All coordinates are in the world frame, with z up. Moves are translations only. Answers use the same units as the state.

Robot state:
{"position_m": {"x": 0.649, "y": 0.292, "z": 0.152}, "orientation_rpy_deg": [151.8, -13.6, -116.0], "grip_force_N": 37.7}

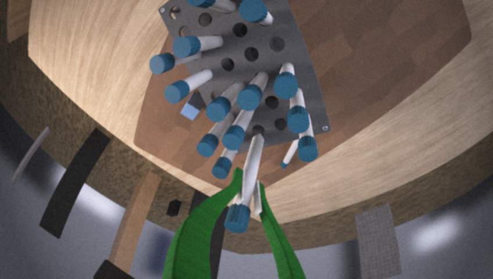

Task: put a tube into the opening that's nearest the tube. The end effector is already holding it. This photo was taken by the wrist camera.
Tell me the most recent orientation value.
[151.8, -13.6, -116.0]
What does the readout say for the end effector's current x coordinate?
0.649
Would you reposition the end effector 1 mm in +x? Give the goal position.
{"x": 0.650, "y": 0.292, "z": 0.152}
